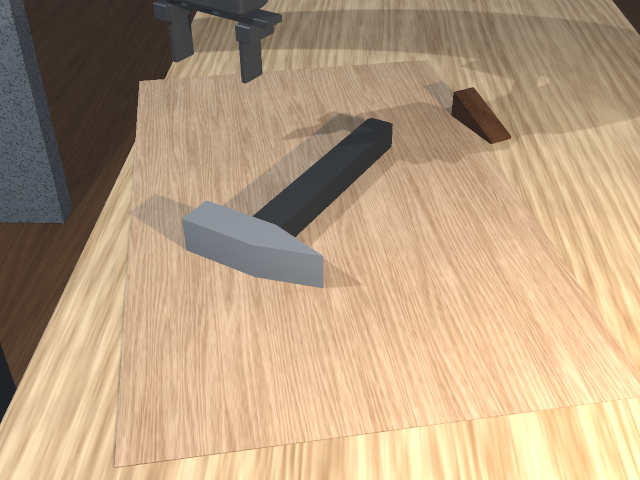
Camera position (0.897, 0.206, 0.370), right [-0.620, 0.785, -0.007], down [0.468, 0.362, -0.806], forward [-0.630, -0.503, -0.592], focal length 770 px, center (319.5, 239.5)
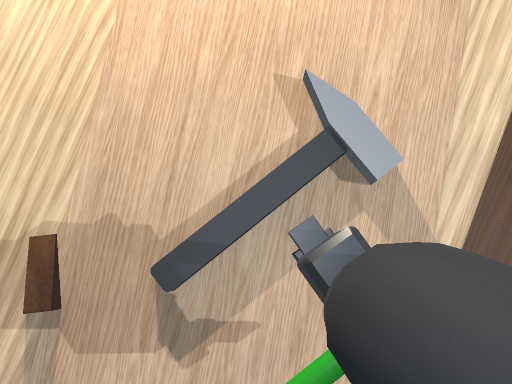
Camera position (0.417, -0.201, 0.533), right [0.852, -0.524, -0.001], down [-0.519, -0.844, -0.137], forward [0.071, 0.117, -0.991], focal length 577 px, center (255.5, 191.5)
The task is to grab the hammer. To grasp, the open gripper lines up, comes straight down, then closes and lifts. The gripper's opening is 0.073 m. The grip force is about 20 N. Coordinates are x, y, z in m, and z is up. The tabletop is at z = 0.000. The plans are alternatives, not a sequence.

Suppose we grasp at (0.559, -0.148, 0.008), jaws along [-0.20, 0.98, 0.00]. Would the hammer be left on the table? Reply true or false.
true

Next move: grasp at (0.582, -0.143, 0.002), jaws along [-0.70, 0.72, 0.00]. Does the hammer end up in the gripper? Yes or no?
No
